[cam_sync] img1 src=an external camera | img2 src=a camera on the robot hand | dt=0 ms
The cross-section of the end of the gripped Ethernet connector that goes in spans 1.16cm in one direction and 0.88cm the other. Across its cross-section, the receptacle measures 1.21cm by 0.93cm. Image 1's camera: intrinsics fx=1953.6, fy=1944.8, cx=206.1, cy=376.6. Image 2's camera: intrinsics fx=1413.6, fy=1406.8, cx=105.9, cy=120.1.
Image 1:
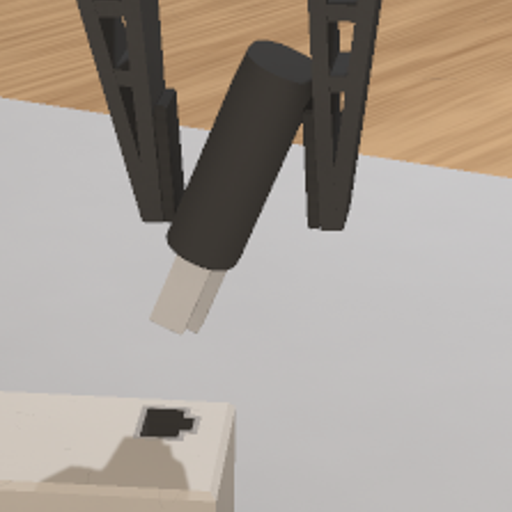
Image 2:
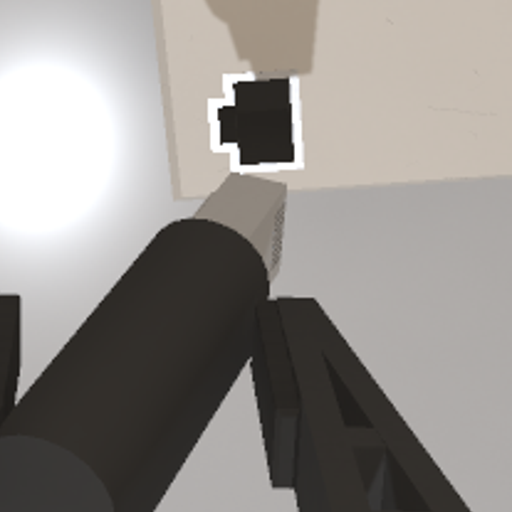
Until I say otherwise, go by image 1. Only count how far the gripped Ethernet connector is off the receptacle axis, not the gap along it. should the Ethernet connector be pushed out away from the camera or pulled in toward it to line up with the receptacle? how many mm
pulled in toward the camera, 1.1 mm

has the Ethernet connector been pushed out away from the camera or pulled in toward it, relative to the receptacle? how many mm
pushed out away from the camera, 1.1 mm

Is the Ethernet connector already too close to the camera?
No

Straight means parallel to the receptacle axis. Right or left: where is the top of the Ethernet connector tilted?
right

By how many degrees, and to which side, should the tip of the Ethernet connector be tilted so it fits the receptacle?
20.8° to the right

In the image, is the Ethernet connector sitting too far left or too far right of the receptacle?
Right

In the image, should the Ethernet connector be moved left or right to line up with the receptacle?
Left

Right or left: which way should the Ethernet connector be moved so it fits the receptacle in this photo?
left

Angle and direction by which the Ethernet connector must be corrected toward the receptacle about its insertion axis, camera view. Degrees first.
7.7° counterclockwise

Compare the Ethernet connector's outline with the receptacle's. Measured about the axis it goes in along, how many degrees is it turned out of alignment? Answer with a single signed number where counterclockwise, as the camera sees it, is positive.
-7.7 degrees

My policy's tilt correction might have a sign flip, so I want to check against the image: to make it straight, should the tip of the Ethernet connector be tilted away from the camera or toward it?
The tip should be tilted toward the camera.

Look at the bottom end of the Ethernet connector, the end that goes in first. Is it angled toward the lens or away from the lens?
away
